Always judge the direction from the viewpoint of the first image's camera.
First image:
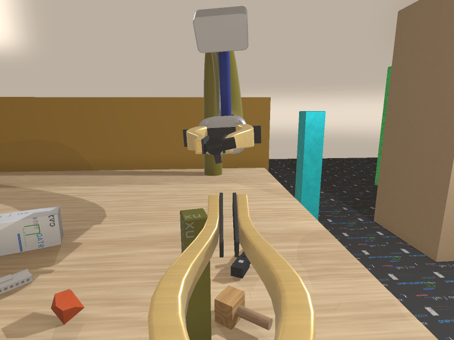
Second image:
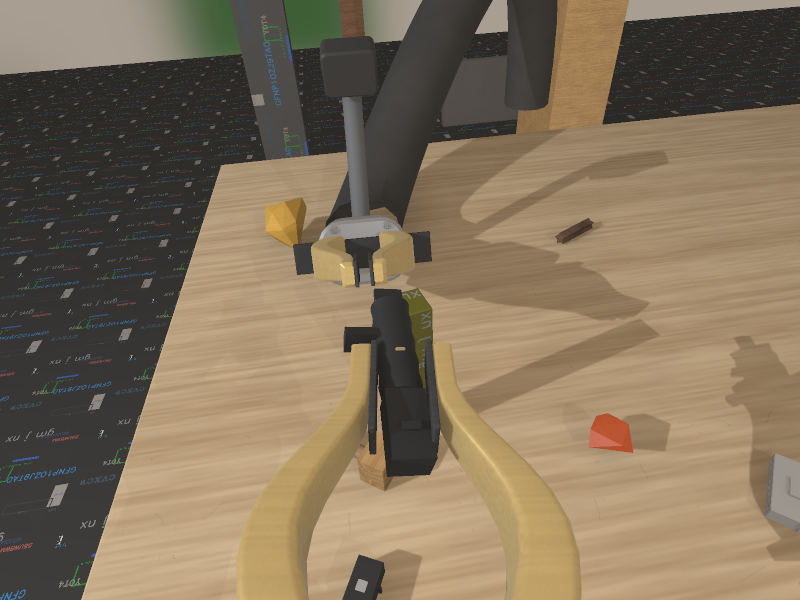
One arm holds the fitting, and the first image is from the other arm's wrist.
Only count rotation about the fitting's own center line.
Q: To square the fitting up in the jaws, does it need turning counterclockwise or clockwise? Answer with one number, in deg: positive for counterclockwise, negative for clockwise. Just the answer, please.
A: -9
